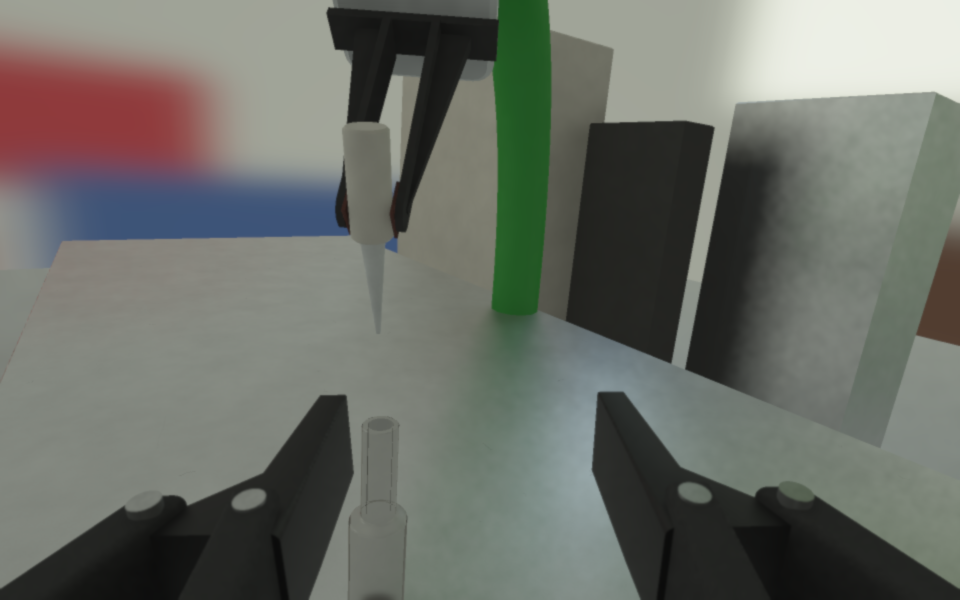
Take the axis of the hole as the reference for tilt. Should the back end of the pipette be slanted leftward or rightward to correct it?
It should be slanted rightward.

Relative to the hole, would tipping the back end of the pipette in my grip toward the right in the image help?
Yes

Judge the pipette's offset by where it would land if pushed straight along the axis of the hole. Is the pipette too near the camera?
No

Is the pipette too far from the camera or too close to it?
Too far from the camera, by 6.1 mm.

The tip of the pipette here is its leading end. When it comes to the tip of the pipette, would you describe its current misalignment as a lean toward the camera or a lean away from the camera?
Away

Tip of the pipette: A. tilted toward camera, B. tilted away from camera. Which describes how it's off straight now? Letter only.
B

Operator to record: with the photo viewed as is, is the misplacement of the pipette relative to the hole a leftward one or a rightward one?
Leftward
